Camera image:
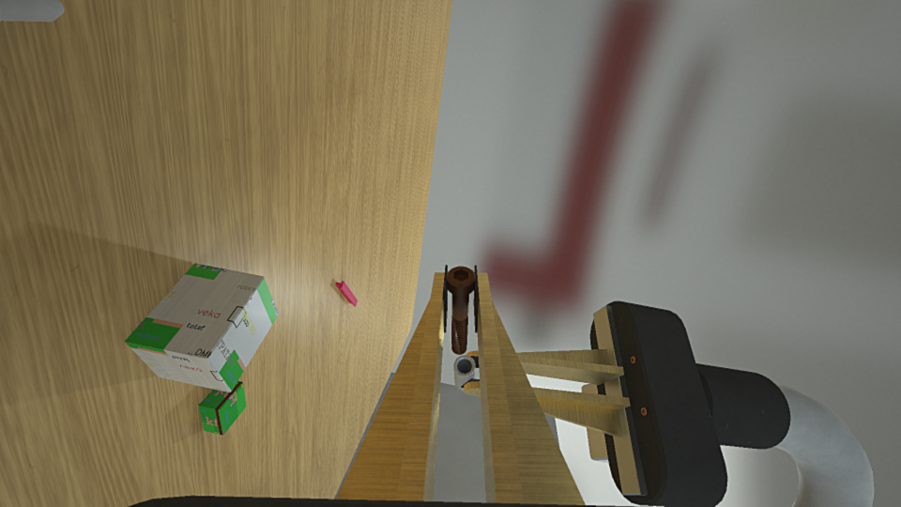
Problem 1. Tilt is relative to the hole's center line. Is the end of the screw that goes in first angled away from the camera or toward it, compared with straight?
toward
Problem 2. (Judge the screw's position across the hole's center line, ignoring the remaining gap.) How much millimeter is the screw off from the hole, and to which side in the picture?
3.0 mm to the left
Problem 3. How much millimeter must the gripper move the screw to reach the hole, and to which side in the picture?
3.0 mm to the right
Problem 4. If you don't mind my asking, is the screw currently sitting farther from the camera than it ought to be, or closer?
closer
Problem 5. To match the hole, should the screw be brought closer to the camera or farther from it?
Farther
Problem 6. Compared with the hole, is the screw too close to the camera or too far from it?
Too close
